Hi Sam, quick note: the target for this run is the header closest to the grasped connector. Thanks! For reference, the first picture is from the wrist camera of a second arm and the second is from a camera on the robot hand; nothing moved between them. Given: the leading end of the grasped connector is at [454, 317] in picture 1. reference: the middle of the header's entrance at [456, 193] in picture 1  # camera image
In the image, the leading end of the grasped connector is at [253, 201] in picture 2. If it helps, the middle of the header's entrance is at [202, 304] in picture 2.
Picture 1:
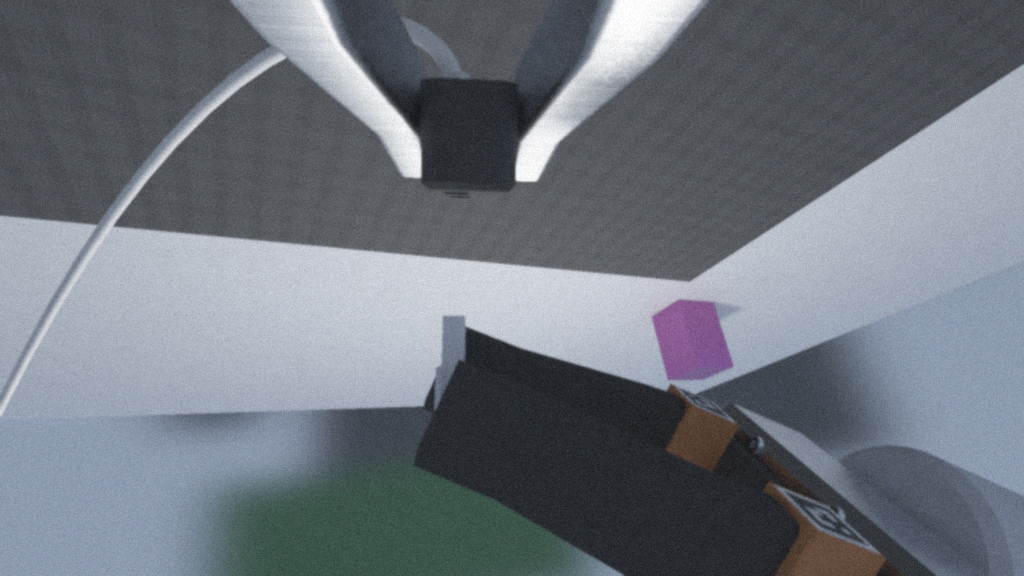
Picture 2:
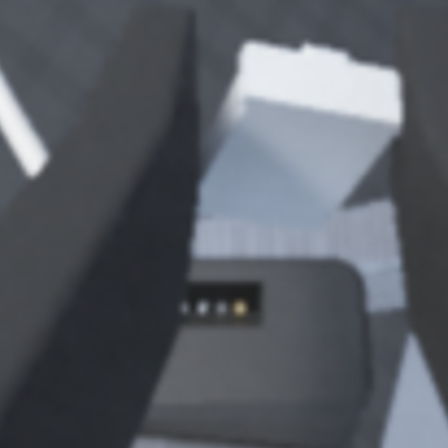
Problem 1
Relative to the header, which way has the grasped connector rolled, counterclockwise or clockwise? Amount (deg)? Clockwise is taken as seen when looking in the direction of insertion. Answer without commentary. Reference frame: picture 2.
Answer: 2° clockwise

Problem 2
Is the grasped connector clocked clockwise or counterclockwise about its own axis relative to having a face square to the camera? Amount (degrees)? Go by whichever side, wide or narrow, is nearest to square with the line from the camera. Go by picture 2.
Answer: 30° counterclockwise

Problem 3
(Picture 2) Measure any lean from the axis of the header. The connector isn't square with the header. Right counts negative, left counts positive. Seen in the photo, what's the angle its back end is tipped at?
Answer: -15°

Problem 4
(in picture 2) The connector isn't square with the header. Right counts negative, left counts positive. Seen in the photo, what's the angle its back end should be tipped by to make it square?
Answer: 15°

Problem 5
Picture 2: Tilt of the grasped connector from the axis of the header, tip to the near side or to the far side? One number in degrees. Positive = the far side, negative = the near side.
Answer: -1
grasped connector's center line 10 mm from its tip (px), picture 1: [453, 360]
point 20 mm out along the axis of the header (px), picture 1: [456, 277]
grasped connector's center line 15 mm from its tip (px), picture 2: [295, 135]
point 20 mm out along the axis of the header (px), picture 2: [203, 236]
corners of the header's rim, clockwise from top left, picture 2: [143, 281], [263, 281], [263, 326], [139, 327]
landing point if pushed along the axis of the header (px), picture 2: [244, 303]
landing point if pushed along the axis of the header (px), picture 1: [455, 192]

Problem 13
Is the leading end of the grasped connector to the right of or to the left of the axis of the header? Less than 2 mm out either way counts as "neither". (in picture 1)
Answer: neither
